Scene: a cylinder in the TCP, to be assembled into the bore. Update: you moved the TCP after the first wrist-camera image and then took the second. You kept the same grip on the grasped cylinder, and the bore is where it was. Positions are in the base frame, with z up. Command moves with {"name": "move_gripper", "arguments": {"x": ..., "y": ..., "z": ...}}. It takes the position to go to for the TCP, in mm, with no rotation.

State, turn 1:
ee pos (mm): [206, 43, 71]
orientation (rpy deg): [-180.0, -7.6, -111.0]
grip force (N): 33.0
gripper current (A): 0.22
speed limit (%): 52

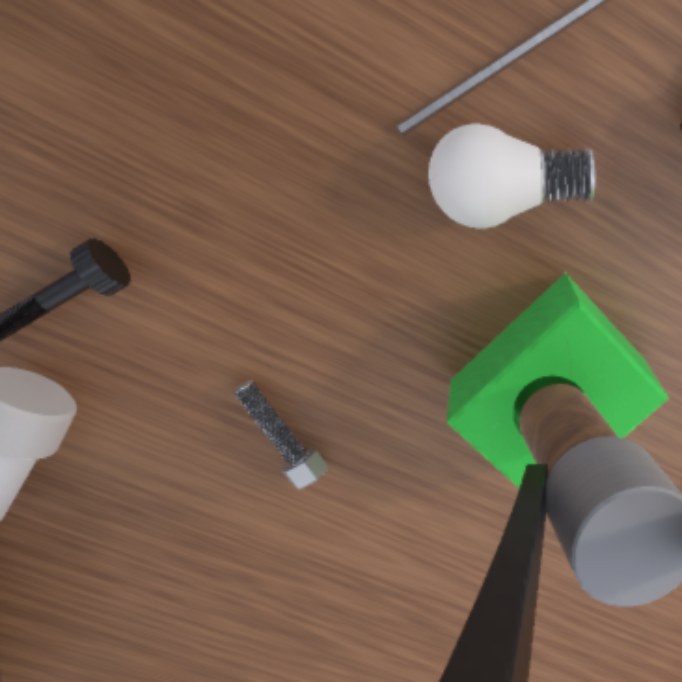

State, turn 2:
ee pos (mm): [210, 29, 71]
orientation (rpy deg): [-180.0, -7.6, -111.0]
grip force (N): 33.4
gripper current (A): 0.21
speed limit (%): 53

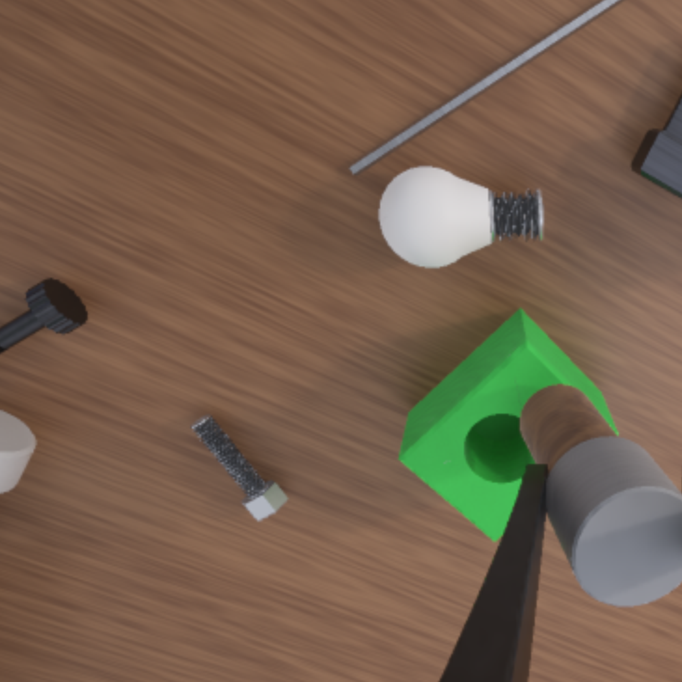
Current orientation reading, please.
[-180.0, -7.6, -111.0]
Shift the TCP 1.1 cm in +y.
{"name": "move_gripper", "arguments": {"x": 210, "y": 40, "z": 71}}
